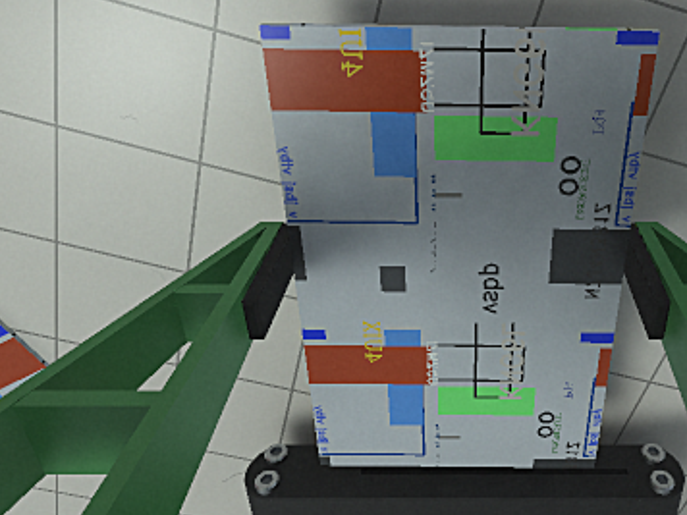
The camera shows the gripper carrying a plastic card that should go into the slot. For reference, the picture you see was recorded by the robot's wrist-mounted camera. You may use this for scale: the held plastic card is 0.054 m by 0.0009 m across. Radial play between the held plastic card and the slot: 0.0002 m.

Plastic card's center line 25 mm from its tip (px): [458, 369]

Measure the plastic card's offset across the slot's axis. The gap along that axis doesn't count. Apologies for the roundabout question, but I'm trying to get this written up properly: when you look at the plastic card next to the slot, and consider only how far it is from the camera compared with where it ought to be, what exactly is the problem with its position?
It's too close to the camera

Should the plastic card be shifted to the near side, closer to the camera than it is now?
No
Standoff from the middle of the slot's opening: 4.1 mm
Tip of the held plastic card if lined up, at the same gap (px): [494, 457]

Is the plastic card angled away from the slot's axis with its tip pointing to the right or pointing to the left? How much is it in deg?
Left, 1 degree

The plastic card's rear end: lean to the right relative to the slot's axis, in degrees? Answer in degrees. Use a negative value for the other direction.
1
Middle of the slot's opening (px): [494, 471]

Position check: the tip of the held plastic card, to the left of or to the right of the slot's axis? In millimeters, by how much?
Left, 7.3 mm

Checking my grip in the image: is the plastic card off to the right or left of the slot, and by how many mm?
Left, 7.3 mm
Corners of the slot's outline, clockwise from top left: [365, 469], [622, 469], [623, 474], [364, 474]
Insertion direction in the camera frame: [0.00, 0.89, 0.45]
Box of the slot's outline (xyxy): [364, 469, 623, 474]
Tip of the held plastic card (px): [457, 465]
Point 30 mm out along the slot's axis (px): [496, 358]

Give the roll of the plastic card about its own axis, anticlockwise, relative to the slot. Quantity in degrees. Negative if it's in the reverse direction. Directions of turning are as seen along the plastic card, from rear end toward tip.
0
